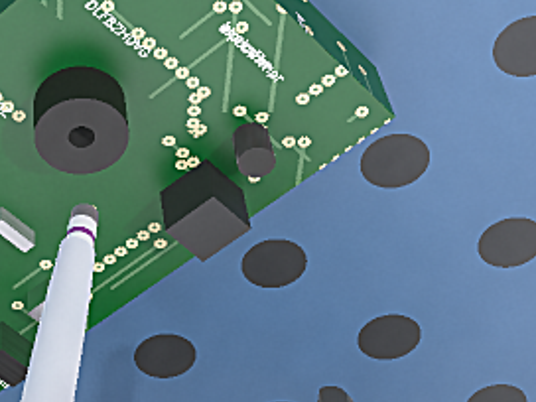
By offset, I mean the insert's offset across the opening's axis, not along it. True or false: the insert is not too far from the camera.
True

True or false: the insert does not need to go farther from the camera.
False

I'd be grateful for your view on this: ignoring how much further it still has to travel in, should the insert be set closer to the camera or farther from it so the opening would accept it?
farther

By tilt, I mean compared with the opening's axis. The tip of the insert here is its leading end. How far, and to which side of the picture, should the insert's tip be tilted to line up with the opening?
9.6° to the left

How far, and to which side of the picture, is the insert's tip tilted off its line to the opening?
9.6° to the right
